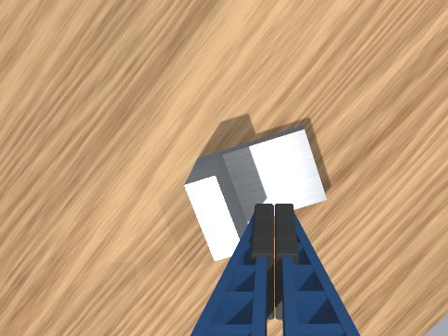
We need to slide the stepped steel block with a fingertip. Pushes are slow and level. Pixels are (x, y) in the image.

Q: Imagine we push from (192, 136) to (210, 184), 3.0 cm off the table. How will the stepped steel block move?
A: It slides, and turns counterclockwise by about 15° (seen from above).
